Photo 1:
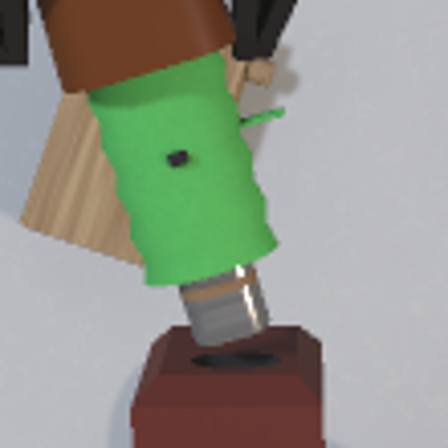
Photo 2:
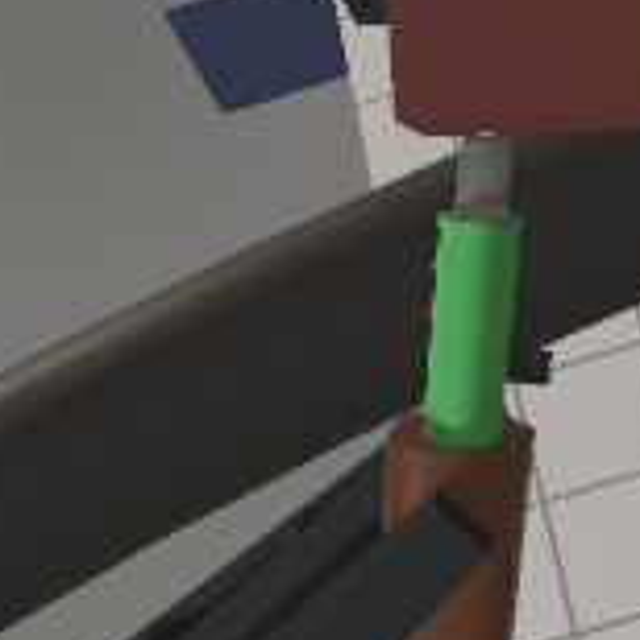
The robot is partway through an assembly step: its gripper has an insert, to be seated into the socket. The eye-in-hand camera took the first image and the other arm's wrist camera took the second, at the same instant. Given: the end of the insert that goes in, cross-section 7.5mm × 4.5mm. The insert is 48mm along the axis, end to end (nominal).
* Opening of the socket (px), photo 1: (235, 360)
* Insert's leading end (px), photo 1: (233, 332)
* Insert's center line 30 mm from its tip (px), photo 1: (141, 37)
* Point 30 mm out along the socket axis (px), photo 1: (229, 48)
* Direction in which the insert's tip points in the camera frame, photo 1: [0.30, 0.92, 0.26]
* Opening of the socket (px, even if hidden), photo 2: (485, 110)
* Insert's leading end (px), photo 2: (487, 139)
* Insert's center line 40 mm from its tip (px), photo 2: (452, 558)
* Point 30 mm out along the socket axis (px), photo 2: (500, 401)
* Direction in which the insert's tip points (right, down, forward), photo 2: [0.08, -0.99, -0.08]
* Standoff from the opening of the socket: 2.7 mm
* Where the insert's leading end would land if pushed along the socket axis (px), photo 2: (485, 111)
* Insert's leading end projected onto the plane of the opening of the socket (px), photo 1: (234, 360)
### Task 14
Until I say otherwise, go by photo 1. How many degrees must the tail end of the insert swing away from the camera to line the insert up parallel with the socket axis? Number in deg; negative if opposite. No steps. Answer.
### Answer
7
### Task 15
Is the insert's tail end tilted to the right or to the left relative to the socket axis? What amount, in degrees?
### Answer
Left, 15°
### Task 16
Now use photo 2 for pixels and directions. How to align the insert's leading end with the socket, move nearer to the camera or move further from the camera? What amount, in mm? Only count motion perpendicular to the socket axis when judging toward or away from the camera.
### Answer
Further, 0.2 mm
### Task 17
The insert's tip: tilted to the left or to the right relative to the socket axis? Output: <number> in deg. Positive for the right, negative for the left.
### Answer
8
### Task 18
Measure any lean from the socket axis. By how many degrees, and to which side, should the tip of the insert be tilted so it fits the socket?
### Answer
8° to the left
